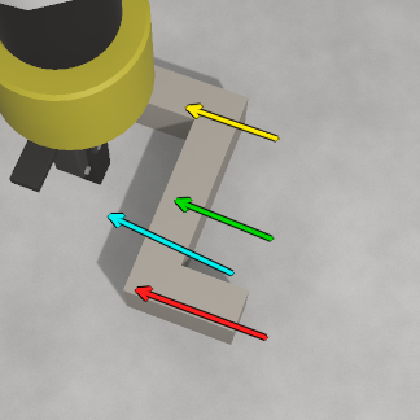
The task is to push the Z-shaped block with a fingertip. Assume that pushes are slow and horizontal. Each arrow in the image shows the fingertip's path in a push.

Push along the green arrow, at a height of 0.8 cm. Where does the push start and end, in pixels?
From (270, 238) to (177, 201)

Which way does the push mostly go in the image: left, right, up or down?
left

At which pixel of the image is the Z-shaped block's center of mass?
(188, 200)

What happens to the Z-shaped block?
It slides along with almost no turn.
